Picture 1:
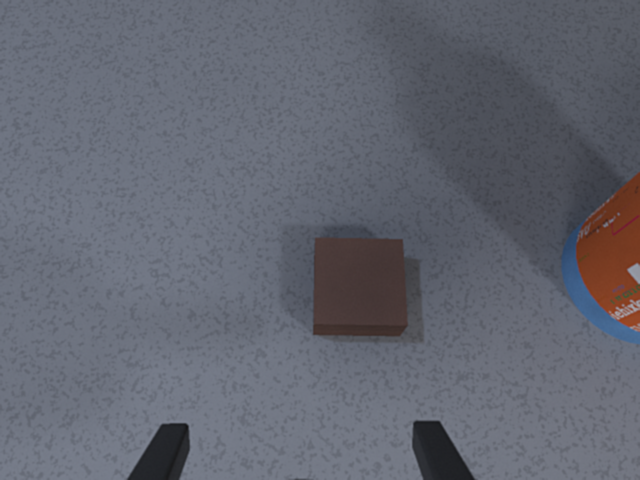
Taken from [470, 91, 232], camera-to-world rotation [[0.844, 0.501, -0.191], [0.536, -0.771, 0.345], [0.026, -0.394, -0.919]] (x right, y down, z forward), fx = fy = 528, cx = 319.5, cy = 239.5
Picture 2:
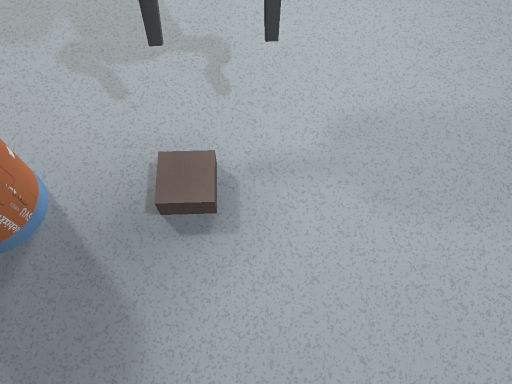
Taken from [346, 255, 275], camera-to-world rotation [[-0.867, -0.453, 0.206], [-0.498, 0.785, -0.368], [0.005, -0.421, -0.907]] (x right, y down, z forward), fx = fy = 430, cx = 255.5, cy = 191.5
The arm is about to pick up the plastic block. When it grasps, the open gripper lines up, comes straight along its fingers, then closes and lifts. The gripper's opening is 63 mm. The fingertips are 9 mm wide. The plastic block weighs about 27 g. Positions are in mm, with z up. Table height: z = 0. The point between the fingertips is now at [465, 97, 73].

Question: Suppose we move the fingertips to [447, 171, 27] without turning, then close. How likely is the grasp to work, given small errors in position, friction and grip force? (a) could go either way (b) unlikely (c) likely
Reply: b
